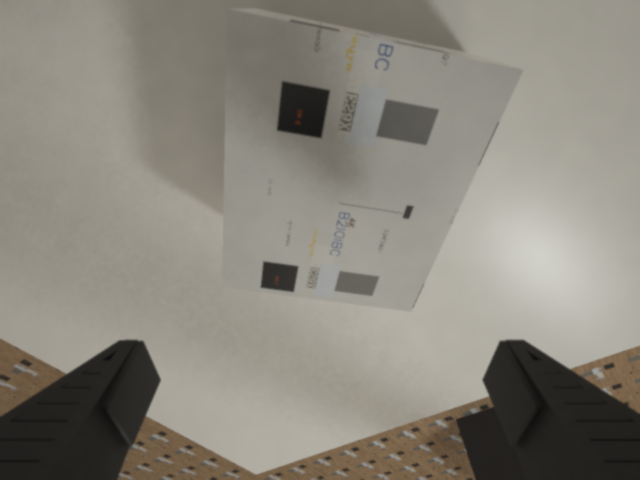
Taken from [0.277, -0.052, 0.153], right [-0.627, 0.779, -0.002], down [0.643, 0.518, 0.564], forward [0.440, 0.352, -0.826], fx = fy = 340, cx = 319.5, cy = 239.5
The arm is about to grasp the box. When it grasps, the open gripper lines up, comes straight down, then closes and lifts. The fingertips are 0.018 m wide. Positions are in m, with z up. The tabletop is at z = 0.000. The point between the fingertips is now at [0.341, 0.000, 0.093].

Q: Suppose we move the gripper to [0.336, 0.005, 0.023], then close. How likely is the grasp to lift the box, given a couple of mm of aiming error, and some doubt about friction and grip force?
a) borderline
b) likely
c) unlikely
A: a

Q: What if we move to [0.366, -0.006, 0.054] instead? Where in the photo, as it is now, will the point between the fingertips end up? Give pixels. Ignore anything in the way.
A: [270, 302]

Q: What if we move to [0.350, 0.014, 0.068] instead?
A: [334, 328]

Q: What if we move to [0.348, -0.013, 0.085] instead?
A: [270, 332]

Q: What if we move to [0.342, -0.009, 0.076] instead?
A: [297, 304]
